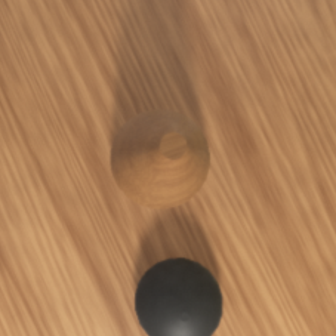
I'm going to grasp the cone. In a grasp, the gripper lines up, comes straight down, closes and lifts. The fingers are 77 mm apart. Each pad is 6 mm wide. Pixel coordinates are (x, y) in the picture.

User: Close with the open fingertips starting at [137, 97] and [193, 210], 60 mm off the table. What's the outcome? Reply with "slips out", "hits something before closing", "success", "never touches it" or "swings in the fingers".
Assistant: success
